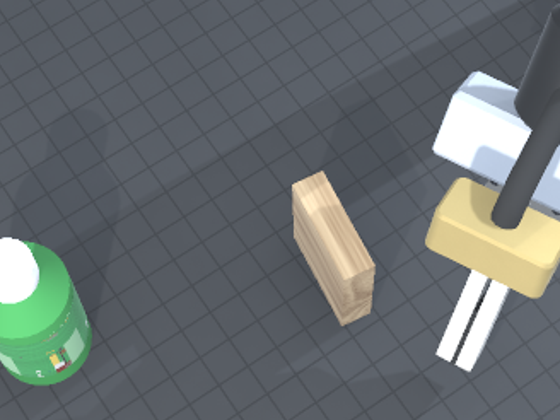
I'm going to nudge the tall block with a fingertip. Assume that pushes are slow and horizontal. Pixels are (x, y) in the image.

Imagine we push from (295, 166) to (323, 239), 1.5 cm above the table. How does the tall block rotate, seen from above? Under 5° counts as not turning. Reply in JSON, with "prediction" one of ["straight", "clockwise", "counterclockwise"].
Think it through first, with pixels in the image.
In the image, it goes mostly down.
The center of mass is at (332, 250). Projected to the push's height, it's at (332, 265).
The push's line passes through the center of mass.
Pushing down, through the center of mass, slides it with almost no turn.
Answer: {"prediction": "straight"}
